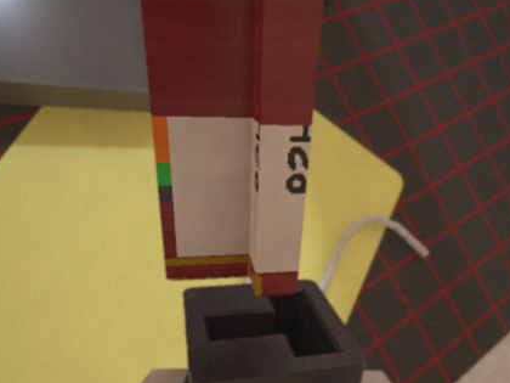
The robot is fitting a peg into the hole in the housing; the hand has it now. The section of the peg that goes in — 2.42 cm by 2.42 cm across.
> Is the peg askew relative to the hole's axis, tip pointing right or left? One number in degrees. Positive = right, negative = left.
0

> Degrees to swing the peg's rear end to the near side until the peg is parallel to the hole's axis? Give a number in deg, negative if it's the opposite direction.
0

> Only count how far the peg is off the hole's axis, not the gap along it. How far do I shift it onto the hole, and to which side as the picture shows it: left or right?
9 mm to the right

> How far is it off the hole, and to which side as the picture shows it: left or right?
9 mm to the left

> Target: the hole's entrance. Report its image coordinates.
[264, 320]

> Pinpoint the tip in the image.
[226, 271]

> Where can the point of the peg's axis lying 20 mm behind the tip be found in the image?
[225, 175]

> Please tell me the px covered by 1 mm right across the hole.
4.5

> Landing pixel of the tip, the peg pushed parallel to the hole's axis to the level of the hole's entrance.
[226, 318]
